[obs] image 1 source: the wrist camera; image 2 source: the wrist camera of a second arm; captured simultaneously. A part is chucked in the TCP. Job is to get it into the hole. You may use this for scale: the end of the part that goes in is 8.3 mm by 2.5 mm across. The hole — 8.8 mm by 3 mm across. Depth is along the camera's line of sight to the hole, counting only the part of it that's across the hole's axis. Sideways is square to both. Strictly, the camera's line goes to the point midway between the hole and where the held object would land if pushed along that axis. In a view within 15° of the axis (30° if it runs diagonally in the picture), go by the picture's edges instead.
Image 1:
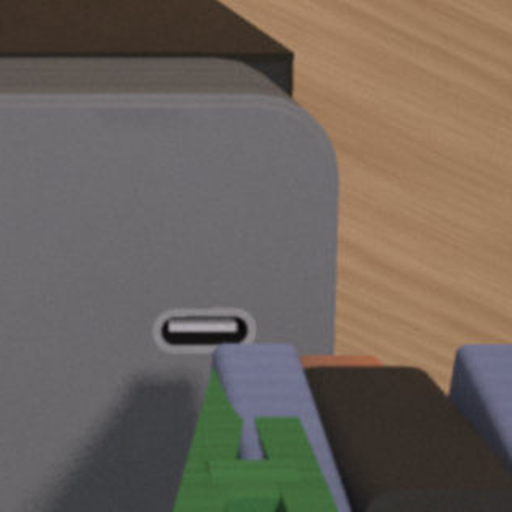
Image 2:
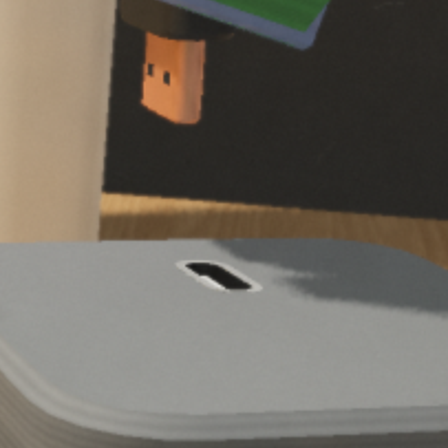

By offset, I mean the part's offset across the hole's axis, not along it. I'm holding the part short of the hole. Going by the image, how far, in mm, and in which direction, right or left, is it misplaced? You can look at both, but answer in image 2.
4.7 mm, left
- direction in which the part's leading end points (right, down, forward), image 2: [-0.03, 0.97, 0.24]
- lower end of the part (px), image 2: (170, 113)
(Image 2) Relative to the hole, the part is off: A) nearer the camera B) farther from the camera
B
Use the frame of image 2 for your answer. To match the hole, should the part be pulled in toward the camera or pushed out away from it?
Pulled in
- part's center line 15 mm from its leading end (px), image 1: (387, 442)
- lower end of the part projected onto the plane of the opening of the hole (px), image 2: (160, 247)
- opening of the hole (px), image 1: (204, 330)
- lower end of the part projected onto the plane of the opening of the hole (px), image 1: (302, 320)
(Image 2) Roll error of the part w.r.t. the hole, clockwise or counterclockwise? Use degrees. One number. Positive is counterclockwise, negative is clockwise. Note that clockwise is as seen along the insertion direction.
0
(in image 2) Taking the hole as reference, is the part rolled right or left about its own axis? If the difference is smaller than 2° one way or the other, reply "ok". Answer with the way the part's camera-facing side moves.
ok
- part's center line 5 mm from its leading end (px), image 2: (174, 53)
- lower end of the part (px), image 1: (336, 367)
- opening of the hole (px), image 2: (218, 276)
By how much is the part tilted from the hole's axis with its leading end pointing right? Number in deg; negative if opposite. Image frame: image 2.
0
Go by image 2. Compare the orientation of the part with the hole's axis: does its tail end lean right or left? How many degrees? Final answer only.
0°
